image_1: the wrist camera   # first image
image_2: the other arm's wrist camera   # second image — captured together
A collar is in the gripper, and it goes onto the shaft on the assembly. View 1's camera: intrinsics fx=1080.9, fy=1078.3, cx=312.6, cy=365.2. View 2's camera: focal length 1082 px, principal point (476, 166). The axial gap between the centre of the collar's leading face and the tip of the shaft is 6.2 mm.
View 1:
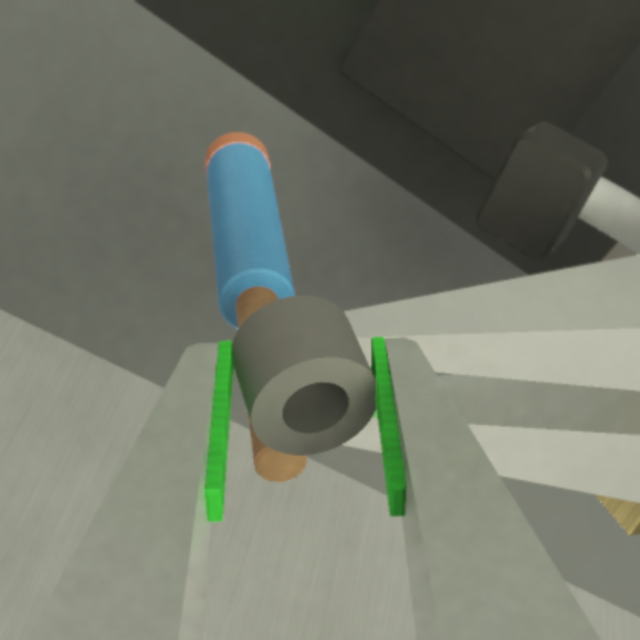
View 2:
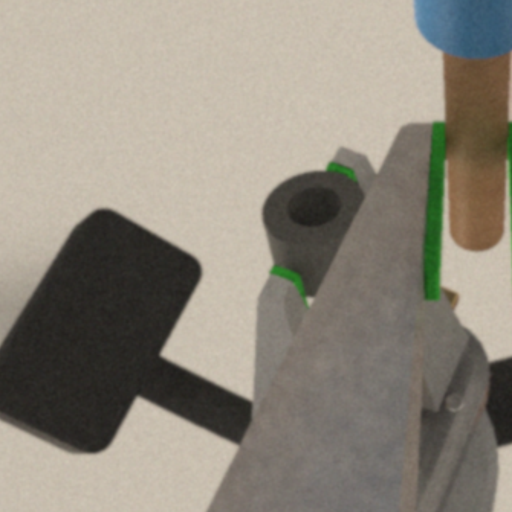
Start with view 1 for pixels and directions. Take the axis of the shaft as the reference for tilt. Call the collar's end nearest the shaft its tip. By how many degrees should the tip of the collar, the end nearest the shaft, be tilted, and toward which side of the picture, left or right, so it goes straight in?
7° to the right
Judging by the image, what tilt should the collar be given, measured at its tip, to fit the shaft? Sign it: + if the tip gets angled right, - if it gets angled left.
7°
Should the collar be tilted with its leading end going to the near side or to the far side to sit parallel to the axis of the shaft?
Far side
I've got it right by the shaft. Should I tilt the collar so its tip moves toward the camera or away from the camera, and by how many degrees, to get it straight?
Tip away from the camera, 6°
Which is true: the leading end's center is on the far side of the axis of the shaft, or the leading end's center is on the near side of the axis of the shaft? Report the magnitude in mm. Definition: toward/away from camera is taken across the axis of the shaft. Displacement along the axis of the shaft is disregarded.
Near side, 27 mm
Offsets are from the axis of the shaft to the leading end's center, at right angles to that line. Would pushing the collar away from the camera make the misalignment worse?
No
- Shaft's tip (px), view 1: (280, 465)
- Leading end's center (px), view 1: (291, 343)
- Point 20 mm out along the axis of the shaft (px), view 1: (294, 558)
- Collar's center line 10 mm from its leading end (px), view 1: (309, 391)
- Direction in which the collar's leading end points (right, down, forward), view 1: [-0.25, -0.64, 0.72]
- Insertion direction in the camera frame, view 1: [-0.12, -0.59, 0.80]
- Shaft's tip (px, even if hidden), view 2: (476, 230)
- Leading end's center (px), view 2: (314, 206)
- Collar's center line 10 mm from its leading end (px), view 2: (322, 246)
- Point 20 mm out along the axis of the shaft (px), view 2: (476, 294)
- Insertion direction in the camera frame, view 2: [0.00, -0.59, -0.81]
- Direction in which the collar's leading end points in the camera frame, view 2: [-0.03, -0.71, -0.71]
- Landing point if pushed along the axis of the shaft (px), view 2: (309, 184)
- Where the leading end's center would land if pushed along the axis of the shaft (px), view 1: (287, 318)
